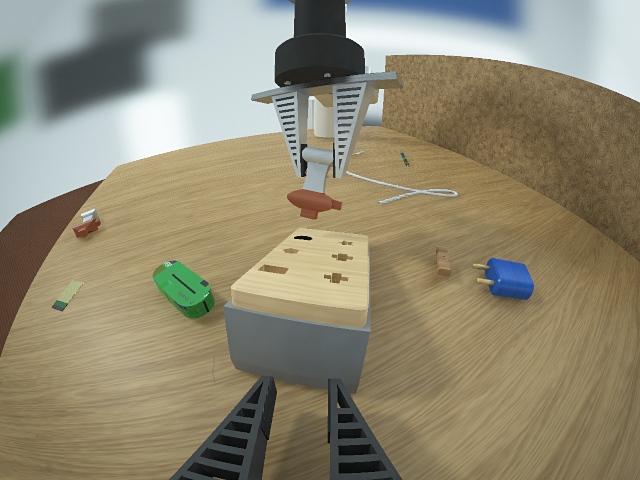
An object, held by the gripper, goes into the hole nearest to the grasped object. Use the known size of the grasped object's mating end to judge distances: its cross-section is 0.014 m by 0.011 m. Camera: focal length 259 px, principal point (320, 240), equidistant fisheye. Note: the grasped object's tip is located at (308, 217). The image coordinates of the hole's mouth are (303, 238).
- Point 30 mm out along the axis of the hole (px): (305, 200)
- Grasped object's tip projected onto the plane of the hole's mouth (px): (307, 235)
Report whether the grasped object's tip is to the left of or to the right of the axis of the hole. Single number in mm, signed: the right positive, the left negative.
3.3
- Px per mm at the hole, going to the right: 1.3
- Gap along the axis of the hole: 14.6 mm
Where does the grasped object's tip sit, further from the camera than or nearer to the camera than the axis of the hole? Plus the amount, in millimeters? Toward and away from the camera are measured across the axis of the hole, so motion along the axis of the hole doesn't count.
Hard to tell from this view: probably between 0.0 mm and 13.0 mm further. A closer look or another angle would help.
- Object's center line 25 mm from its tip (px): (314, 187)
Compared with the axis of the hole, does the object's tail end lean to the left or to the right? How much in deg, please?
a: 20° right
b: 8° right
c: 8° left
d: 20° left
b
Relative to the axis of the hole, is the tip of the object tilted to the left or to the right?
Left
